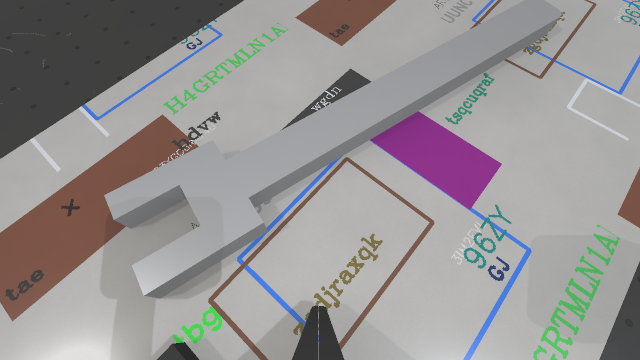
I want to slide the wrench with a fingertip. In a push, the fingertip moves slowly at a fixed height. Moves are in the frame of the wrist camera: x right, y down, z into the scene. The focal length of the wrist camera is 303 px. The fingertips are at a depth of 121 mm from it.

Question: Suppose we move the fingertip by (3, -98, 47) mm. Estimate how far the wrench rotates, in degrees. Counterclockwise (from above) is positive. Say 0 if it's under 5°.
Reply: -12
